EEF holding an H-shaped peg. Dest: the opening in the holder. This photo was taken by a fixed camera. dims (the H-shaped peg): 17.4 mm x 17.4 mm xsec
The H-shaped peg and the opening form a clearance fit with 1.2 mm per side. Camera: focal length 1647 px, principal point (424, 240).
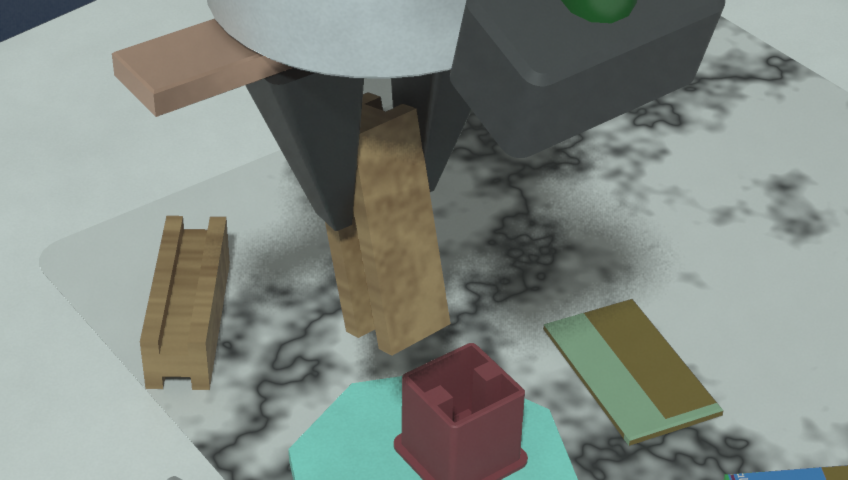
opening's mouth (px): (463, 383)
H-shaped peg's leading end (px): (398, 327)
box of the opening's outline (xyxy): [412, 348, 515, 419]
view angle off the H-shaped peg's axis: 60.6°
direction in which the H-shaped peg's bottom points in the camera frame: [0.14, 0.88, 0.45]
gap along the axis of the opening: 29 mm
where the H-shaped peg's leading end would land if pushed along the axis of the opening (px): (397, 415)
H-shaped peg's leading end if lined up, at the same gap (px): (467, 295)
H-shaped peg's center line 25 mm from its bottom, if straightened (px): (398, 244)

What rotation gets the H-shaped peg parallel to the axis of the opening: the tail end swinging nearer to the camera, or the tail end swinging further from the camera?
nearer

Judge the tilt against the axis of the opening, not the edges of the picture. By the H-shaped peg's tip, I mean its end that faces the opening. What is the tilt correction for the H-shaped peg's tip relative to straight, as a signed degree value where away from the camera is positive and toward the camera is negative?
+11.9°

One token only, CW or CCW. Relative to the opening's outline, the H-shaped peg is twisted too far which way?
CCW

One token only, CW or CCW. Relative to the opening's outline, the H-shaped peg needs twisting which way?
CW

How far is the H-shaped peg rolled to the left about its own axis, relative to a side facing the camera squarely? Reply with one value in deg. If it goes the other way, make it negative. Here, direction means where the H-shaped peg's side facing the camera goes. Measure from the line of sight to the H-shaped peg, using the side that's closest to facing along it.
-33.5

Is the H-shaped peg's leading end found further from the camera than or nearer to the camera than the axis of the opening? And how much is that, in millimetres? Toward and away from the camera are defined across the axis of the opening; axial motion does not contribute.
nearer, 12 mm

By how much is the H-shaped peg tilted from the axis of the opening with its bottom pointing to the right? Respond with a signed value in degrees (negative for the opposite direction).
9.5

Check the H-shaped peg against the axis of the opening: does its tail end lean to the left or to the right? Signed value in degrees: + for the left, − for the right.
9.5
